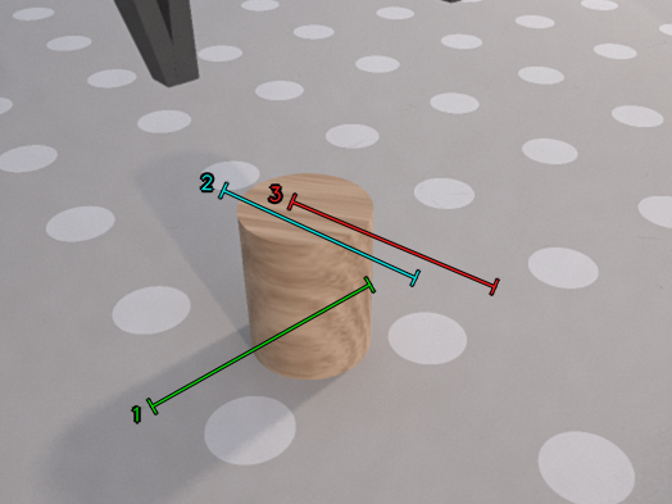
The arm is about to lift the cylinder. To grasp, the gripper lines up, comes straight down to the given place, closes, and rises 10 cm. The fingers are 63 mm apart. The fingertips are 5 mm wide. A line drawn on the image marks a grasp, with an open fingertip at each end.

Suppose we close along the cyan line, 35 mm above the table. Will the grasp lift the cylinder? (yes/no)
yes
